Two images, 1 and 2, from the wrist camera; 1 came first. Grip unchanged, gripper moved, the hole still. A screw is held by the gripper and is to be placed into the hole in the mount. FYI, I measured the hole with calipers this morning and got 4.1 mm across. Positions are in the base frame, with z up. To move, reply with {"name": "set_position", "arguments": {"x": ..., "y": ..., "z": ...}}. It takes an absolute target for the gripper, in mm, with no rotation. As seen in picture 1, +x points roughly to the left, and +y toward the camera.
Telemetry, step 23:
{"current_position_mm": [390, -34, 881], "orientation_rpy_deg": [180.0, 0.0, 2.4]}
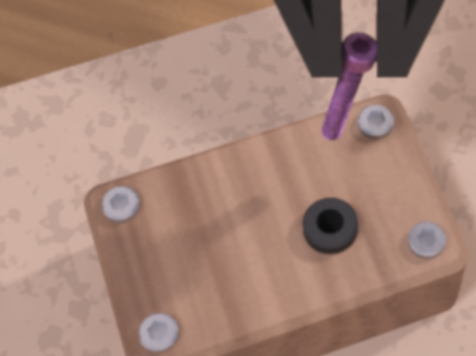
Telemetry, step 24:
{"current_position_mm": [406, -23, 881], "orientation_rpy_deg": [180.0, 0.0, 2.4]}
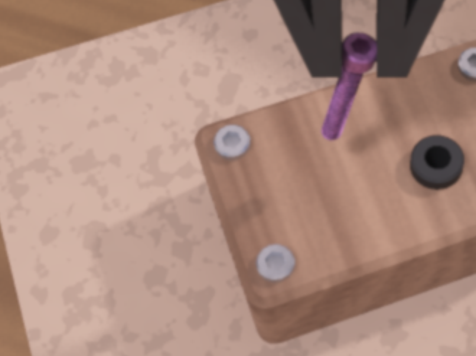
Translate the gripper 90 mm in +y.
{"name": "set_position", "arguments": {"x": 406, "y": 67, "z": 881}}
